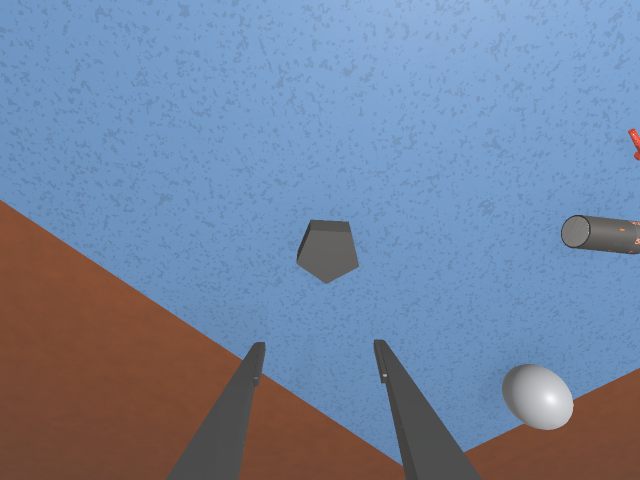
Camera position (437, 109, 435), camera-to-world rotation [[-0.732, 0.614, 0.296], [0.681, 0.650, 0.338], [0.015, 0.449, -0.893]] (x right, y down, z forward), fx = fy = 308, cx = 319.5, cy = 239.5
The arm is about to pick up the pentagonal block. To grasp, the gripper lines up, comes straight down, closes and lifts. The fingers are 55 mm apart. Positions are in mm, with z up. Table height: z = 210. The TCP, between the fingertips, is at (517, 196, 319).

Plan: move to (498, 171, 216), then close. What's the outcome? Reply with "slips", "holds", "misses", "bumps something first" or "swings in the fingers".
misses

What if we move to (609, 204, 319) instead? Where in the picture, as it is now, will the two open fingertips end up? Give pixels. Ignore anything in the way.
(171, 430) and (262, 428)

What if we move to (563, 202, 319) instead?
(216, 393) and (314, 391)

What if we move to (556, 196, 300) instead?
(225, 355) and (316, 353)

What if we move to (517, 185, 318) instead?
(249, 332) and (359, 329)

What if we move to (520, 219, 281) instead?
(296, 322) and (381, 320)

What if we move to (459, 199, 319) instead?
(355, 285) and (475, 282)

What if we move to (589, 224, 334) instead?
(211, 458) and (308, 455)
